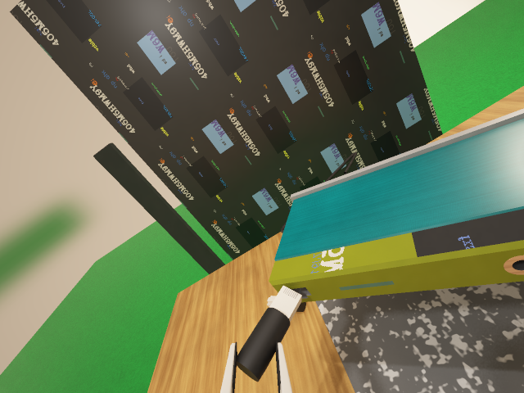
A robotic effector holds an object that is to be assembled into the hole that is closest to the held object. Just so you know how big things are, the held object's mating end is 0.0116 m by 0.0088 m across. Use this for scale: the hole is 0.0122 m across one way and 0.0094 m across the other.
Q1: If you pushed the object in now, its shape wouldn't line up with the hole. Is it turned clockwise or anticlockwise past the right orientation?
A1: It's turned clockwise past it.
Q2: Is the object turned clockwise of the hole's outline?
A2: Yes.
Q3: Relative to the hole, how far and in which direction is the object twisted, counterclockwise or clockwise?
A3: It's twisted 32.1° clockwise.
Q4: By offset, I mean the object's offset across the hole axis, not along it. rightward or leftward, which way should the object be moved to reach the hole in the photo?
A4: rightward
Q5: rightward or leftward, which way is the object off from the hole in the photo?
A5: leftward
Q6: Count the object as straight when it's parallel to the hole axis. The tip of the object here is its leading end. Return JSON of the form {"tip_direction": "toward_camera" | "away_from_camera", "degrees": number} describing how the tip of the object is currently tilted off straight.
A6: {"tip_direction": "toward_camera", "degrees": 4.2}
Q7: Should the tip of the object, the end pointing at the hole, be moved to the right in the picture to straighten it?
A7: No
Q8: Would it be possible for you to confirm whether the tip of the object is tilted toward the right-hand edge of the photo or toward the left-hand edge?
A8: It is tilted toward the right-hand edge.
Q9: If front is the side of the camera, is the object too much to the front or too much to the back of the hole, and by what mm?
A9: Too much to the front, 2.2 mm.
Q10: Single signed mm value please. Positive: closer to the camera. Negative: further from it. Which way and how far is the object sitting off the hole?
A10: 2.2
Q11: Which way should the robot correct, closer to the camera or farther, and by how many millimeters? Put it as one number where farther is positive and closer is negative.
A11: +2.2 mm
